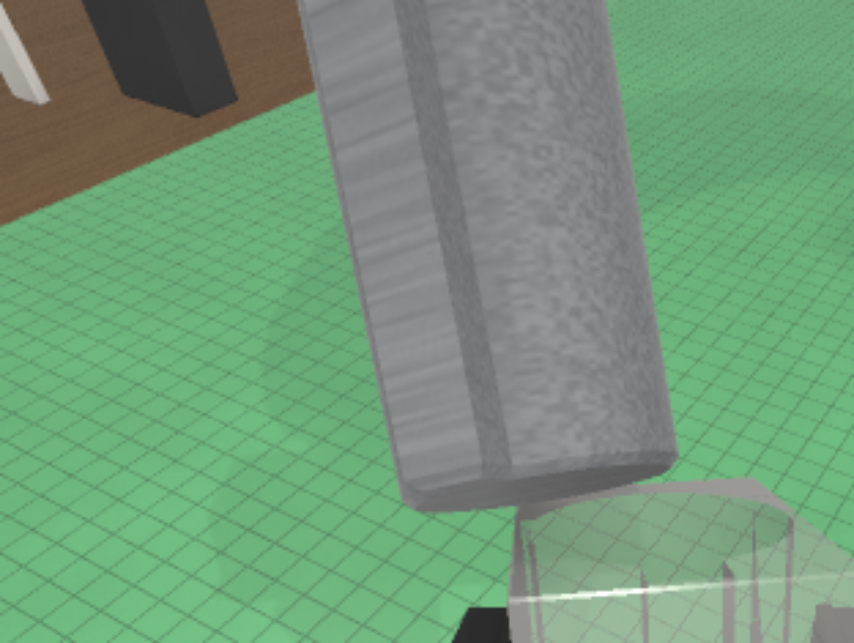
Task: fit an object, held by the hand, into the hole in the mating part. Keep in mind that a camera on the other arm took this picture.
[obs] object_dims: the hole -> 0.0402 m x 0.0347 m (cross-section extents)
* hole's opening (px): (659, 523)
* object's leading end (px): (544, 490)
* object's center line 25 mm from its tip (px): (506, 280)
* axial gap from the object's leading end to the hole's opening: 5.7 mm
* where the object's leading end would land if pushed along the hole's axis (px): (548, 534)
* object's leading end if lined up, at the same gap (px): (658, 480)

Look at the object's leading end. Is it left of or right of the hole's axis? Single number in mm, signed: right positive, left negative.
-14.4

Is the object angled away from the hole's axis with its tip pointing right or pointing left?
right

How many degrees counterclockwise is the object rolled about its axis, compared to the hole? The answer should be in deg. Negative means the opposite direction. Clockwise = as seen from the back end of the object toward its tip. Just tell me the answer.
-24

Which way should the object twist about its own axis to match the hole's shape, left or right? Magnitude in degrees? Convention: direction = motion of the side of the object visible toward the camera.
24 deg right

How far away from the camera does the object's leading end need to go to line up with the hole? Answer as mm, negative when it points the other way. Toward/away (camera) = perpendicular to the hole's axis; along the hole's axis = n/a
2.6

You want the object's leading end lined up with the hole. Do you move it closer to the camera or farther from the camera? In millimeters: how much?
2.6 mm farther

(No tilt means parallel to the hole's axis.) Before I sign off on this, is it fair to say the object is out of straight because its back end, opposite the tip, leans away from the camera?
Yes
